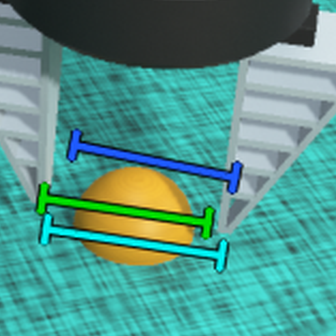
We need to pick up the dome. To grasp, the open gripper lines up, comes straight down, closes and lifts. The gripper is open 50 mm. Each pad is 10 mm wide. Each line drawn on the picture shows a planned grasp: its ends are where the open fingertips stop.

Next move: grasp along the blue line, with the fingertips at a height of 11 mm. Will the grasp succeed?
No.
